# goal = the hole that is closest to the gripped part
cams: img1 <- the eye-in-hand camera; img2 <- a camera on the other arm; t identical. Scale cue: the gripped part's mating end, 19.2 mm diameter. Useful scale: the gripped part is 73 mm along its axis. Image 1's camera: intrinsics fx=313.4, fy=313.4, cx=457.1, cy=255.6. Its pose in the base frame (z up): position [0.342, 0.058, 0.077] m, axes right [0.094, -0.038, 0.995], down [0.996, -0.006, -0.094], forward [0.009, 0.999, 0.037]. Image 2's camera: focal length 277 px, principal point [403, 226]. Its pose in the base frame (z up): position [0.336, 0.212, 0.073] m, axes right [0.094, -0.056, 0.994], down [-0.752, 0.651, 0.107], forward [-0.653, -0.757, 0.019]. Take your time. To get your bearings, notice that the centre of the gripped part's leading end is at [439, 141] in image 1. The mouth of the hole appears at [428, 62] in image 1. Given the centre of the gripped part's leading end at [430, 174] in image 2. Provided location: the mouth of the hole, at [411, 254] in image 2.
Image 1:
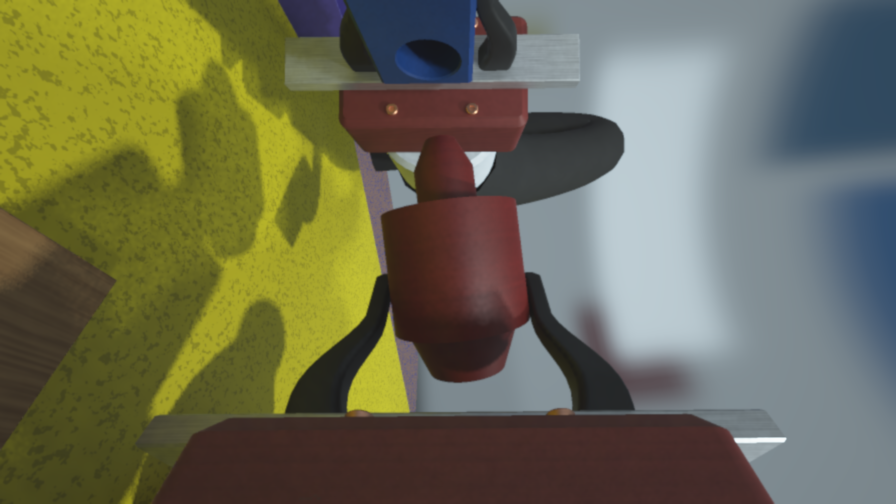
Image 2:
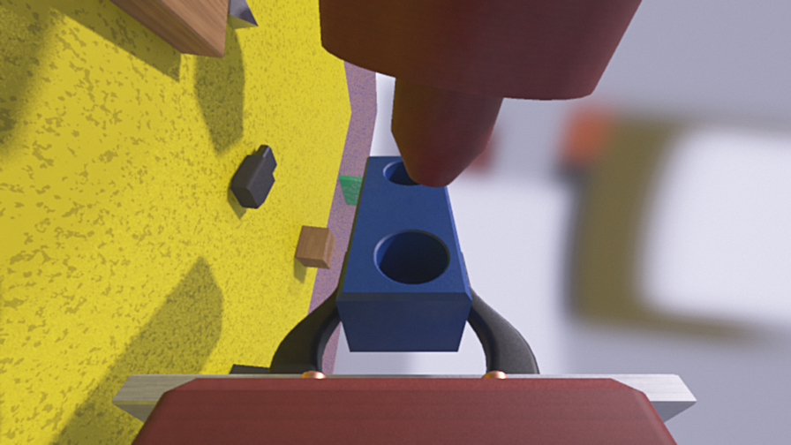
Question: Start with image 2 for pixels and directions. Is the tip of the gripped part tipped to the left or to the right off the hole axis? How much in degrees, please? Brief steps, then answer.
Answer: Tip at [430, 174]
20 mm back along its center line: [452, 72]
If it were straight, that would be at [437, 71]
The difference has a component of 14.3 px to the right
At about 5.89 px/mm, that's 14.3 / 5.89 = 2.4 mm
Its back end leans asin(2.4 / 20) = 7° that way, so its tip points to the left
Answer: 7 deg left
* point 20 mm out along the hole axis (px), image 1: [428, 124]
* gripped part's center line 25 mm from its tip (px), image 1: [449, 218]
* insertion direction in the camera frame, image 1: [0.00, -1.00, -0.01]
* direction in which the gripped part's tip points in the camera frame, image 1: [-0.12, -0.99, -0.01]
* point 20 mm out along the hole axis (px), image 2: [413, 194]
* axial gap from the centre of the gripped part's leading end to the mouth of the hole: 25.2 mm
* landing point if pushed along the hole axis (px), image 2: [424, 254]
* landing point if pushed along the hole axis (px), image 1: [439, 62]
